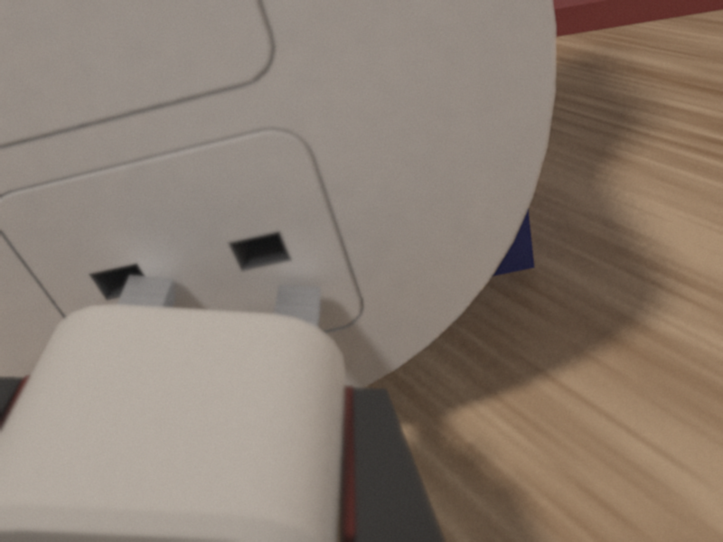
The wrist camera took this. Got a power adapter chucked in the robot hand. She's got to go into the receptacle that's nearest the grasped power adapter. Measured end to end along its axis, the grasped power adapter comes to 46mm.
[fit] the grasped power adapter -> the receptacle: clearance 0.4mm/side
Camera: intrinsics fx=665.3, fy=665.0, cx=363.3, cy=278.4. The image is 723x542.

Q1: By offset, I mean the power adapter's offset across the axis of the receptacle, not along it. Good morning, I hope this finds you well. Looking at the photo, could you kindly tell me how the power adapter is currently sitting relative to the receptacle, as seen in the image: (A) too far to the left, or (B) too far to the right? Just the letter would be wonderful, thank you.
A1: B
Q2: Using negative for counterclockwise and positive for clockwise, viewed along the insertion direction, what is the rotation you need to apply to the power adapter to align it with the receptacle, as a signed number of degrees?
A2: -18°
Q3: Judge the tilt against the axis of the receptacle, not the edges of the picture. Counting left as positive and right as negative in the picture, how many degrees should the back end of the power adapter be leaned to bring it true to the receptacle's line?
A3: -2°
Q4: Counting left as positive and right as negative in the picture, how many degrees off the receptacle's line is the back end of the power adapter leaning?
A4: 2°
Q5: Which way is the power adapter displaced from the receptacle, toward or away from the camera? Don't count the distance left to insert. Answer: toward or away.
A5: away
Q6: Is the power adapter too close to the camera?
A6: No.
